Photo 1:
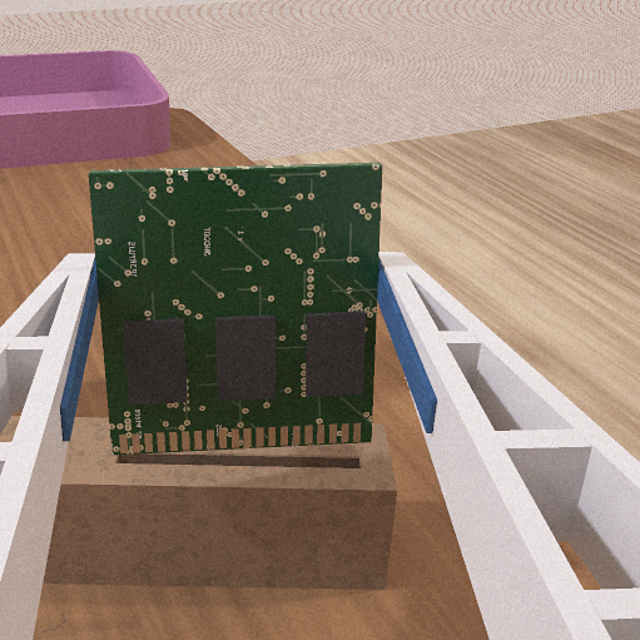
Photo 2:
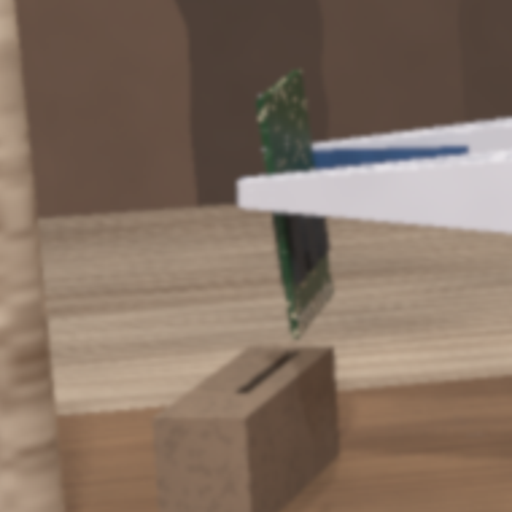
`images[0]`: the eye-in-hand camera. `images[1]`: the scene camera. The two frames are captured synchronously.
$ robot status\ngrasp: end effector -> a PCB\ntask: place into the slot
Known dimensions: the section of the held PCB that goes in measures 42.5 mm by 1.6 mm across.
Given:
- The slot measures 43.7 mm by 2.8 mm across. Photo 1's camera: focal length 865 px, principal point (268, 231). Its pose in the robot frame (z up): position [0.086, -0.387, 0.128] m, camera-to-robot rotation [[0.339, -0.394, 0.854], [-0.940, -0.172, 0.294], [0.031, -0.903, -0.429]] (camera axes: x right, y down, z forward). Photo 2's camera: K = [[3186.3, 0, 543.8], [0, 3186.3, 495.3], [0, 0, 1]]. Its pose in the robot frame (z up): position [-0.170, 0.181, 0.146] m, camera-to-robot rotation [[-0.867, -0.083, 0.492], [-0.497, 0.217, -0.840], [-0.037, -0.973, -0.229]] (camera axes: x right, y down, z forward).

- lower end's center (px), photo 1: (242, 446)
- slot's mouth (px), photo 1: (239, 459)
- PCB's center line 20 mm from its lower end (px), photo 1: (240, 338)
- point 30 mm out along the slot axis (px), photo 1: (242, 316)
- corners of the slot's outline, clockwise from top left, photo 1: (118, 452), (359, 457), (360, 467), (116, 462)
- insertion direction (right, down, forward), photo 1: [-0.03, 0.90, 0.43]
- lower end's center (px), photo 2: (313, 316)
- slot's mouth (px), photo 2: (269, 371)
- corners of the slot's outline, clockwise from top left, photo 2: (234, 392), (288, 350), (301, 350), (248, 392)
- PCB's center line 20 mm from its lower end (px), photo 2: (299, 220)
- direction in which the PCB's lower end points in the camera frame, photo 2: [0.13, 0.96, 0.25]
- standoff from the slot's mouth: 11.0 mm
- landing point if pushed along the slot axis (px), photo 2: (316, 370)
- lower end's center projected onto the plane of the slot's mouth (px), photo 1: (241, 498)
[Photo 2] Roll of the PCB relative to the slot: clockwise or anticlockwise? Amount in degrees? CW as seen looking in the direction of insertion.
4 deg anticlockwise
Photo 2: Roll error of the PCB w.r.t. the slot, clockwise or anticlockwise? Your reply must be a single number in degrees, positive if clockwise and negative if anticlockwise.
-4
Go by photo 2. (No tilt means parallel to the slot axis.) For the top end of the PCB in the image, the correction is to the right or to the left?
right
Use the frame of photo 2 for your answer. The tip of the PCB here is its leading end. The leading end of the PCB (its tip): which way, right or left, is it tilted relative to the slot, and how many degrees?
Right, 5°
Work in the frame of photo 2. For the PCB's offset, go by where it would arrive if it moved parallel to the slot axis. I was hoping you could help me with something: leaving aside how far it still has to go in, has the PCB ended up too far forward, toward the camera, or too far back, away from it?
forward
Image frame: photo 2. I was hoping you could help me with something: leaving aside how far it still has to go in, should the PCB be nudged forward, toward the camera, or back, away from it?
back
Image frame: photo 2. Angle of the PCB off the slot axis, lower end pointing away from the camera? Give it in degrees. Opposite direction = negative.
1
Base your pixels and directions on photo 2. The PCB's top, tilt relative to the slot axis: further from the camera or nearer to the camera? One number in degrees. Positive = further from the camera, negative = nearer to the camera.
-1
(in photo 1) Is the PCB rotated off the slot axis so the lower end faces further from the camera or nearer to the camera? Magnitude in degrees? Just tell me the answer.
5 deg nearer
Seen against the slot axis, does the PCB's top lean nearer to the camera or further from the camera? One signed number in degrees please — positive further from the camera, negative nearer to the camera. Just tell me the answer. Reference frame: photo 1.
5
